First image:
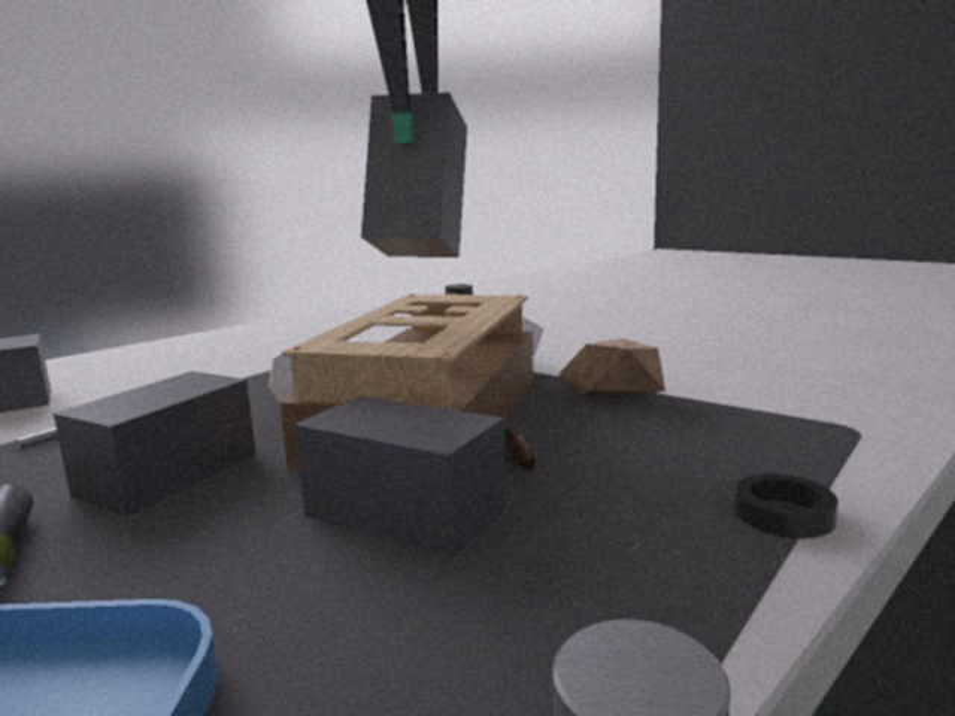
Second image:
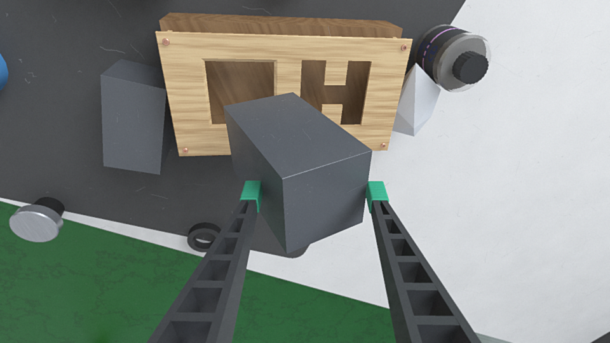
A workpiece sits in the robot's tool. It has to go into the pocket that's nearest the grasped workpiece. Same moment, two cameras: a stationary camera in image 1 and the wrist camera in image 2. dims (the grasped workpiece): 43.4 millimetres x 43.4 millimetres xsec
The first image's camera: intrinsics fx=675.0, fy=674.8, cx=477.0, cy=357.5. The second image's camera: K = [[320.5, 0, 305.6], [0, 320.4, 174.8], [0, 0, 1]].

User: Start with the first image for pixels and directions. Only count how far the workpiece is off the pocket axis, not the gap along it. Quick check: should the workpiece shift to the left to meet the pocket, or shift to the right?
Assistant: It should shift to the left.

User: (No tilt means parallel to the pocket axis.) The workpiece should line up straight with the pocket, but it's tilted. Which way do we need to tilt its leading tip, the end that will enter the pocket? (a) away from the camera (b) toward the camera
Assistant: a

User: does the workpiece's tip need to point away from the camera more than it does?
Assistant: yes

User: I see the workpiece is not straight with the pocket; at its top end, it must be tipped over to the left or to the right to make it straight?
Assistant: It must be tipped to the left.

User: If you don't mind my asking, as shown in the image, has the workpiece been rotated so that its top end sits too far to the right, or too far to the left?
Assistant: Its top end sits 8° too far to the right.

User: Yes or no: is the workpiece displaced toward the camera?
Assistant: No

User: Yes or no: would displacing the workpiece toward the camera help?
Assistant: Yes

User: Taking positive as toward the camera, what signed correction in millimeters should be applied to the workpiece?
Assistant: +9 mm
